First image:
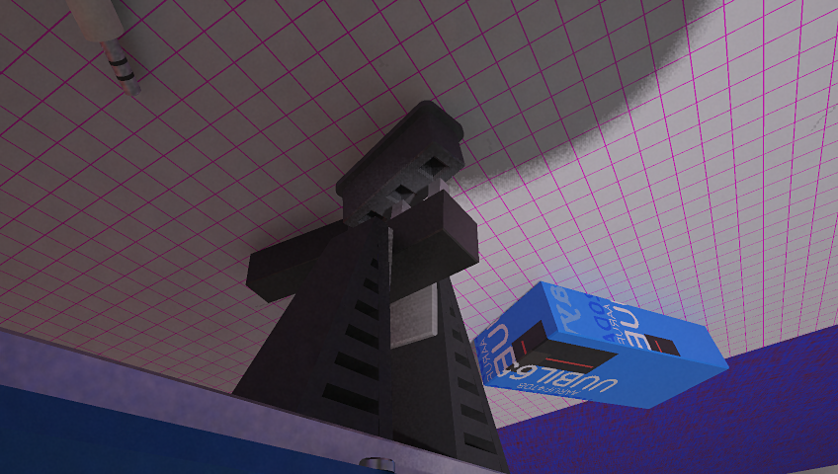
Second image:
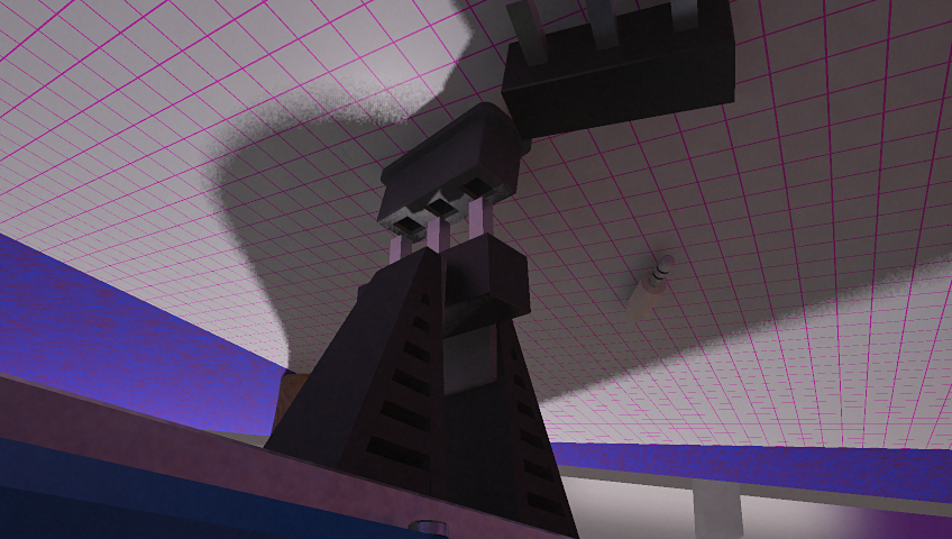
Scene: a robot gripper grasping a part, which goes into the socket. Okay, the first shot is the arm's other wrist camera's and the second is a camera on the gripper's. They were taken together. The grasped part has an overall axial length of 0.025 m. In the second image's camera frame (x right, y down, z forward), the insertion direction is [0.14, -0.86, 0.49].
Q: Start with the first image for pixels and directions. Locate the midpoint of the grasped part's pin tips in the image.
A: [402, 206]
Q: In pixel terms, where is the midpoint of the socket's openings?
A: [401, 195]
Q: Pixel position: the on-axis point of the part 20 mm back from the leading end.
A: [396, 263]
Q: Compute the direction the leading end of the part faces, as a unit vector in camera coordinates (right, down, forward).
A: [0.05, -0.71, 0.70]
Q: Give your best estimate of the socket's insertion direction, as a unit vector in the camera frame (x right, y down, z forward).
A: [-0.11, -0.74, 0.66]
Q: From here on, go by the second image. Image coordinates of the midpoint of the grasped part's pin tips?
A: [438, 222]
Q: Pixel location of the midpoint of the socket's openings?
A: [441, 209]
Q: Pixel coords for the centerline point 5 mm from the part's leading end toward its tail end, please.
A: [438, 242]
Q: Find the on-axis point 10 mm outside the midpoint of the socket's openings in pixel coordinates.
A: [433, 246]
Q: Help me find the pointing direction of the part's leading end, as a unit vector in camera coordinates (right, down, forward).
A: [-0.02, -0.89, 0.45]
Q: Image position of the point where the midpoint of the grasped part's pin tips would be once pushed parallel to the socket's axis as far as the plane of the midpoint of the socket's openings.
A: [441, 208]
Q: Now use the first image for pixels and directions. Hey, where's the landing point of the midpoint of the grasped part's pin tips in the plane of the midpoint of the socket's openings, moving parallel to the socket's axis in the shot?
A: [400, 196]
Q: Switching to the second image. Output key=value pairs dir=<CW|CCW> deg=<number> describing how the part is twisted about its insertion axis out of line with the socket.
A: dir=CW deg=7
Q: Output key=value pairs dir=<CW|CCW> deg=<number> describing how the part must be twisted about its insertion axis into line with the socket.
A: dir=CCW deg=7
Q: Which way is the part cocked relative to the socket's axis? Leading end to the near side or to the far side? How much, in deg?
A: Near side, 2°
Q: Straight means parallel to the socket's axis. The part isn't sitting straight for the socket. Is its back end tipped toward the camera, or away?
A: Away
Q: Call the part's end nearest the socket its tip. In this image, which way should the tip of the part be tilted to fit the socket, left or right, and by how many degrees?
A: Right, 10 degrees
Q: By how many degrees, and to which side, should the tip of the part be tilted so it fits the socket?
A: 10° to the right
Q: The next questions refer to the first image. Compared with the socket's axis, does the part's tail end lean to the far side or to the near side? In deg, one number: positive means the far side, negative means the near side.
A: -4
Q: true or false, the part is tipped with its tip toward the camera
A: false
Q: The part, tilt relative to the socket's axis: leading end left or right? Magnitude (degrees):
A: Right, 9°
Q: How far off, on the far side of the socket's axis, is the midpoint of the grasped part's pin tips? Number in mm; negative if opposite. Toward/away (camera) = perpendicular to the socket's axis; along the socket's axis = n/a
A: 0.2
